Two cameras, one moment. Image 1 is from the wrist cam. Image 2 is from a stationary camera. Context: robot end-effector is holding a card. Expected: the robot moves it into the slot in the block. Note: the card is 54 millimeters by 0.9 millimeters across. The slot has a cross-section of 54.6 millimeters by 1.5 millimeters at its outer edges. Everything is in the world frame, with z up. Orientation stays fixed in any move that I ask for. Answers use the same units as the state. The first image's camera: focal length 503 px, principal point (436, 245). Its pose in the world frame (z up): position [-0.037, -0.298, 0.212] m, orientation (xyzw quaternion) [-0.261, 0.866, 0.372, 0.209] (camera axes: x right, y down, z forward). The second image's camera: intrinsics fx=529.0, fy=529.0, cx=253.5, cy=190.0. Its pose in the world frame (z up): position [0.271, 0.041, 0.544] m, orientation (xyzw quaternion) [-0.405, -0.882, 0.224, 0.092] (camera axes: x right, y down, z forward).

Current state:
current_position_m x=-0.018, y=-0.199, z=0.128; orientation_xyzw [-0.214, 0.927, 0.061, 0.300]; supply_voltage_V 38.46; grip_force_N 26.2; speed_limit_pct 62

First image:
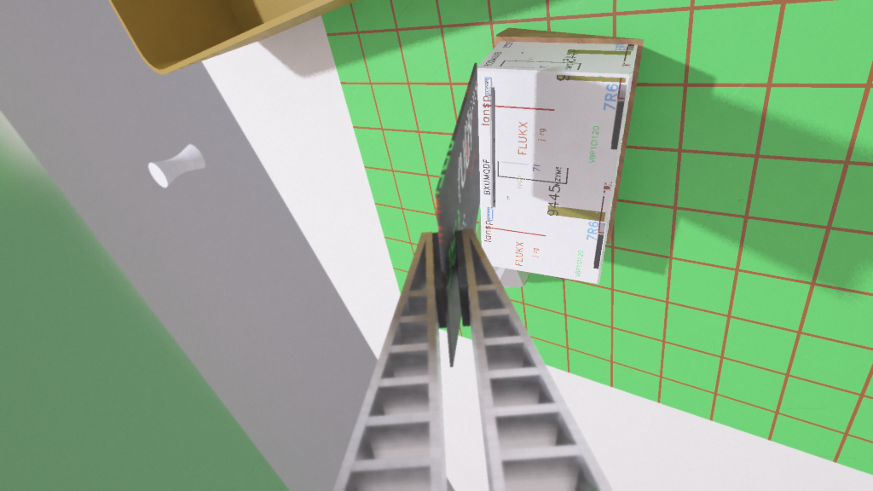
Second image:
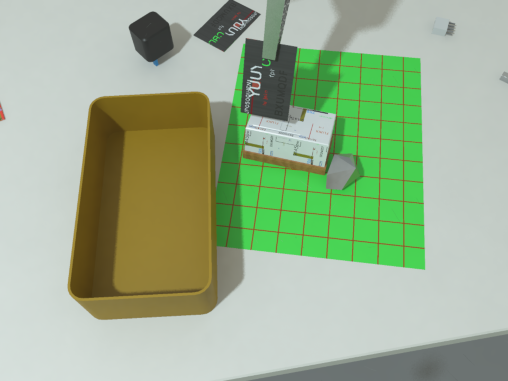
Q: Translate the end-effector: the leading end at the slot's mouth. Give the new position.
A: x=-0.022, y=-0.184, z=0.111
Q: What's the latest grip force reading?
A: 26.2 N
